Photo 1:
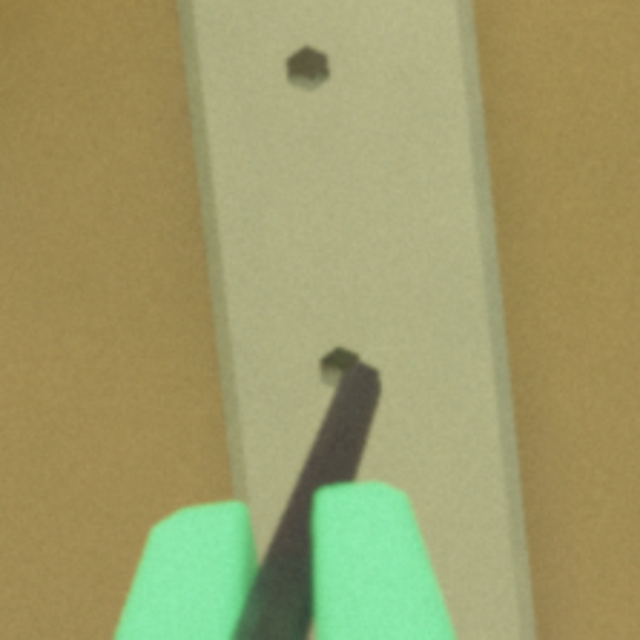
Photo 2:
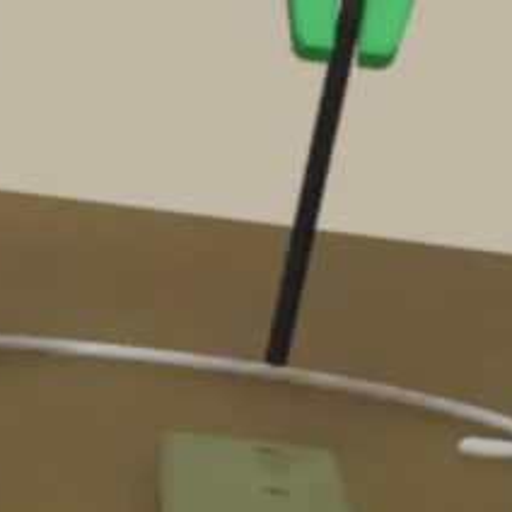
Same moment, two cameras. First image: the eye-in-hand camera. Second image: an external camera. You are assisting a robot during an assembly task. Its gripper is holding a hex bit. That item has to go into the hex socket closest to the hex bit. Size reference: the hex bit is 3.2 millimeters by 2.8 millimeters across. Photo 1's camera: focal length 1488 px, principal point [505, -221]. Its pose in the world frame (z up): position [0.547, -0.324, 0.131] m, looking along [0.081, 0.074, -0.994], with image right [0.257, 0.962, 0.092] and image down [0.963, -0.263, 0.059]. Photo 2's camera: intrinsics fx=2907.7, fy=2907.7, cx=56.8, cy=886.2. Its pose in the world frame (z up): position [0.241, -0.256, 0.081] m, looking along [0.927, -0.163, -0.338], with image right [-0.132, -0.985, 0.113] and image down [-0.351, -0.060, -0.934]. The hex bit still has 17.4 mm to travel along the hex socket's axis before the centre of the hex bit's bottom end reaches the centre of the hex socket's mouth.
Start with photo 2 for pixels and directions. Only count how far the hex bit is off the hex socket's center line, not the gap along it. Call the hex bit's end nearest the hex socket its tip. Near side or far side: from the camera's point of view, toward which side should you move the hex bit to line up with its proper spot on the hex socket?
Far side
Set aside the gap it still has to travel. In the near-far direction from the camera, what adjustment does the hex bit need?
Move it farther from the camera.
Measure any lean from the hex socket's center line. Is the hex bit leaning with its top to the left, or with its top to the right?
Top to the right
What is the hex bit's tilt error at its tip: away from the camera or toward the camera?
The tip is off by 13° away from the camera.
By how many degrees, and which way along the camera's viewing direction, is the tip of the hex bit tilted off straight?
13° away from the camera
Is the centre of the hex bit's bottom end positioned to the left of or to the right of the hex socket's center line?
Left
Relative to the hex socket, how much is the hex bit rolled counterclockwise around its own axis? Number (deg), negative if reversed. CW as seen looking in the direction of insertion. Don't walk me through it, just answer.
0
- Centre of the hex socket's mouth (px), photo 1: [340, 368]
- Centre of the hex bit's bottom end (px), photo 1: [362, 382]
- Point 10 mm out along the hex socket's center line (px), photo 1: [338, 425]
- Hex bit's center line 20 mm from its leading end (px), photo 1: [335, 457]
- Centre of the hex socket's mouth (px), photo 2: [274, 491]
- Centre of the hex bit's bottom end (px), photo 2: [274, 363]
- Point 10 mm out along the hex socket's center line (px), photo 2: [285, 414]
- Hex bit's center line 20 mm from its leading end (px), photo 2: [307, 211]
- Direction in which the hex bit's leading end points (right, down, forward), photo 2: [-0.16, 0.82, 0.55]
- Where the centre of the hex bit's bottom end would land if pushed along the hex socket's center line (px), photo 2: [255, 500]
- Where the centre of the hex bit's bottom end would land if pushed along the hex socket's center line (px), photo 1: [362, 289]
